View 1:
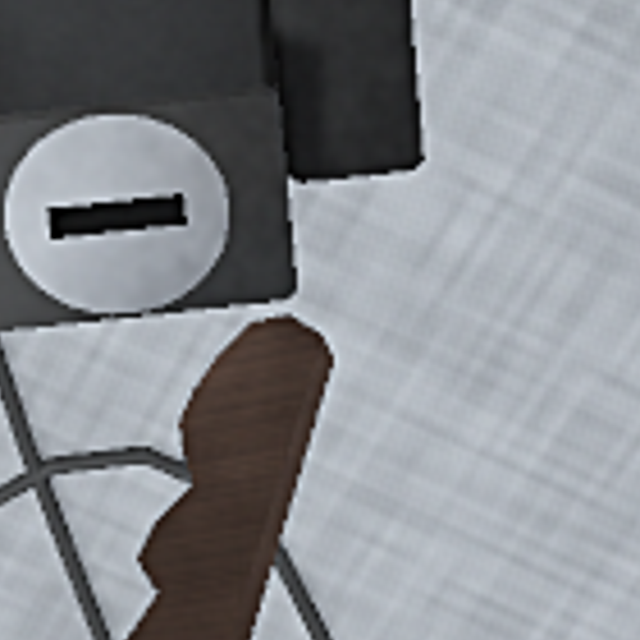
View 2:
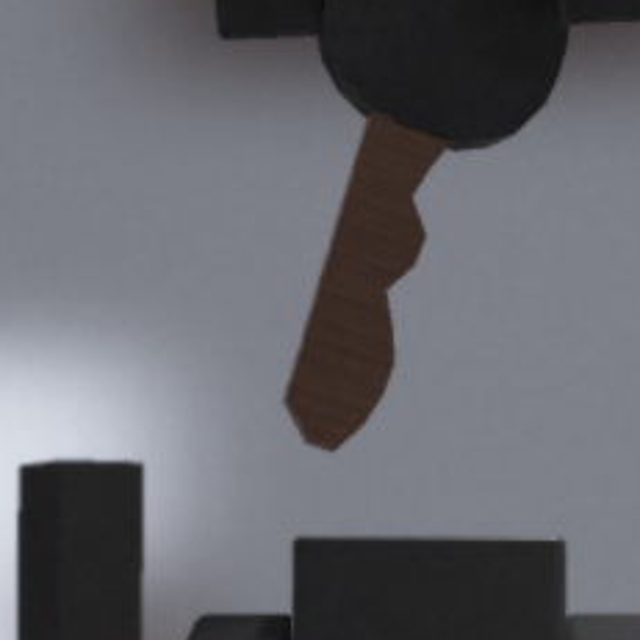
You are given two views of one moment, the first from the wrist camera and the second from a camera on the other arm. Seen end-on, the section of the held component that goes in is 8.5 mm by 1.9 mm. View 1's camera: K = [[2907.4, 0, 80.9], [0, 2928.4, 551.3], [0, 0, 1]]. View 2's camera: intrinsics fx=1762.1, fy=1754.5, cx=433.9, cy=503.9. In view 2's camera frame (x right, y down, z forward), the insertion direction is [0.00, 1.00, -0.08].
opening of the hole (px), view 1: [116, 216]
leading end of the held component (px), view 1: [276, 329]
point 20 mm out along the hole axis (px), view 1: [117, 382]
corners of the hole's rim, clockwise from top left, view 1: [46, 208], [183, 193], [187, 224], [50, 239]
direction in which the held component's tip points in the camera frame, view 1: [0.25, -0.67, 0.69]
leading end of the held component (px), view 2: [321, 446]
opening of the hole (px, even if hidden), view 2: [429, 541]
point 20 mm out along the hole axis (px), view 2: [429, 310]
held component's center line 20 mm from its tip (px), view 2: [381, 238]
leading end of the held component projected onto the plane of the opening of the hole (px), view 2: [320, 544]
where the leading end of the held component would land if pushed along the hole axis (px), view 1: [270, 259]
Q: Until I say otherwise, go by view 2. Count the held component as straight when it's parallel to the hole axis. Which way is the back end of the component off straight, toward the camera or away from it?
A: Away from the camera, by 6°.
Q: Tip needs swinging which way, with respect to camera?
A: Away from the camera.
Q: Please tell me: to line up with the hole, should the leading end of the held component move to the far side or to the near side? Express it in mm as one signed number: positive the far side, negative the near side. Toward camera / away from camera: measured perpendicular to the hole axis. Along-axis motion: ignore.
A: -4.7
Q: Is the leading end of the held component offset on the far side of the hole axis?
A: yes
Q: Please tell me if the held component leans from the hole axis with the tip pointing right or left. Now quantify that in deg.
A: 15° left
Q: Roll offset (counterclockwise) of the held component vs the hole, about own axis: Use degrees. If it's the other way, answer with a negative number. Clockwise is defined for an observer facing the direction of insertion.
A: 17
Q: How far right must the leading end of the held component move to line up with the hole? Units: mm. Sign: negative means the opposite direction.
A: 9.4
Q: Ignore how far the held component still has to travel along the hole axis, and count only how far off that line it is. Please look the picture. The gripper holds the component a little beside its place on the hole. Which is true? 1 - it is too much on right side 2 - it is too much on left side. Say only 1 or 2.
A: 2
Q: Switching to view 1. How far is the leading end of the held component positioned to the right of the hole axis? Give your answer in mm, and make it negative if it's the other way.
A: 9.8
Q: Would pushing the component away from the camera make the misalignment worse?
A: Yes
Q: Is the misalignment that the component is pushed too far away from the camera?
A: Yes
